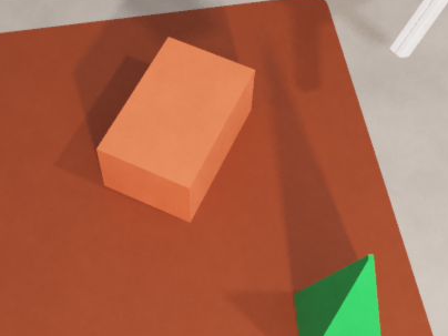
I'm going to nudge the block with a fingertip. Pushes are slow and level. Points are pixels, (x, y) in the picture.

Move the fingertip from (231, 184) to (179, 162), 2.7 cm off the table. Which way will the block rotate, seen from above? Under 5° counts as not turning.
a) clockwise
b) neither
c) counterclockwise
a
